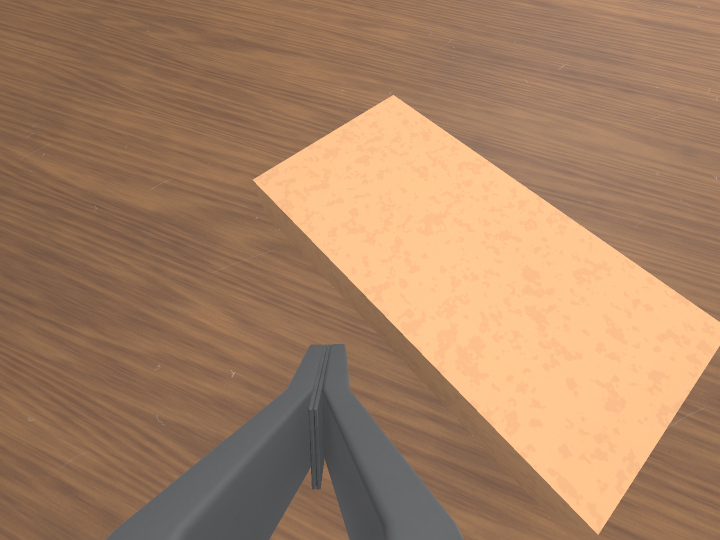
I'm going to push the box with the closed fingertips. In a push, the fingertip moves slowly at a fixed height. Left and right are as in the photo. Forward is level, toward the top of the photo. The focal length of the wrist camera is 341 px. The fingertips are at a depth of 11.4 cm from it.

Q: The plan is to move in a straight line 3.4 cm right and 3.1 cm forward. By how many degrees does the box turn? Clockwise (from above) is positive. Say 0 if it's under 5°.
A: 0
